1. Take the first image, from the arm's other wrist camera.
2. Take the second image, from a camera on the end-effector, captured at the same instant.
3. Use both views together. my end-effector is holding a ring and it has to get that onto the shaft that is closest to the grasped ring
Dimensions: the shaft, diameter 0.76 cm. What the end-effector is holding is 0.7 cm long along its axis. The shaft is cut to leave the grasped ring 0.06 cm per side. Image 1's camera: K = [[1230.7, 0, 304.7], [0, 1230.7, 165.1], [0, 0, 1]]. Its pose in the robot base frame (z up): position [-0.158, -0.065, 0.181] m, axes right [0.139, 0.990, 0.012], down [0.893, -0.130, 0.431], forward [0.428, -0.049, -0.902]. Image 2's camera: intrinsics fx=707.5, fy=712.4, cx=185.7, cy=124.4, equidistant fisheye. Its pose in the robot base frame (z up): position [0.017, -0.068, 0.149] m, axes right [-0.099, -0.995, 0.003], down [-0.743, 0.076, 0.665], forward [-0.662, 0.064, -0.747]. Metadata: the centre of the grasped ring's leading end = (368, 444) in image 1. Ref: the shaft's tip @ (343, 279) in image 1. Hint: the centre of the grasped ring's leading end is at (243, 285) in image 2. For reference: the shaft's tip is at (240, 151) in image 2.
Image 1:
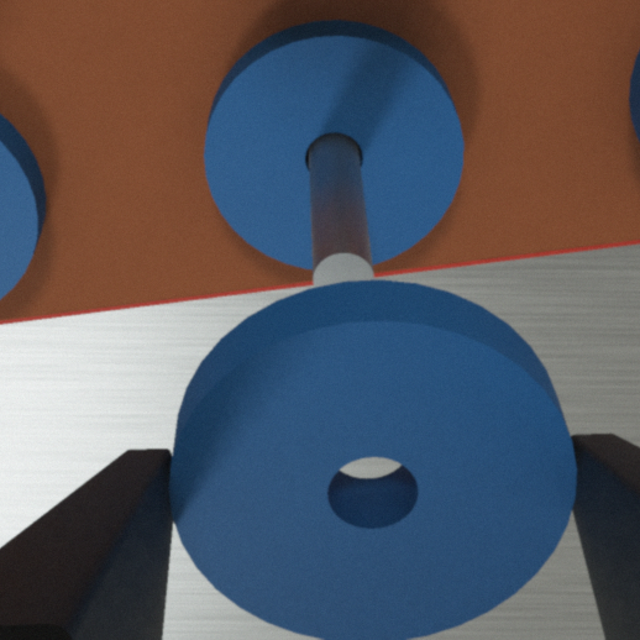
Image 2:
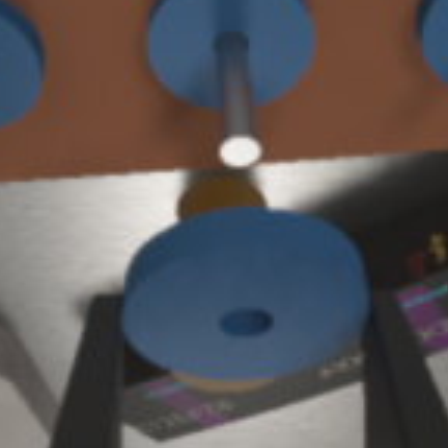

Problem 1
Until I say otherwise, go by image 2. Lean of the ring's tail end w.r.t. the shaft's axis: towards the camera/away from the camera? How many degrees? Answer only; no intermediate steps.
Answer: 0.0°
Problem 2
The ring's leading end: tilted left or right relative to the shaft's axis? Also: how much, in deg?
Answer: 0.0°
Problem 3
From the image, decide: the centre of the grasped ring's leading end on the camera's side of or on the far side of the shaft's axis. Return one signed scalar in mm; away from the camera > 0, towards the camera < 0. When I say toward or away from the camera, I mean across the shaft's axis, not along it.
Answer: -1
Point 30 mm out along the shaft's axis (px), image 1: (355, 430)
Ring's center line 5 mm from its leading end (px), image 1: (371, 476)
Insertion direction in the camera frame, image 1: [-0.01, -0.43, 0.90]
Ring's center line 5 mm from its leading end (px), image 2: (245, 310)
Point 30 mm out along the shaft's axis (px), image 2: (250, 277)
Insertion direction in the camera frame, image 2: [0.00, -0.66, 0.75]
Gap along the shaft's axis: 32 mm
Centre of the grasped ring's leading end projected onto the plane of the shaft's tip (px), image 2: (234, 150)
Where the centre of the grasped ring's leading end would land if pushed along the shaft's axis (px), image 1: (353, 282)
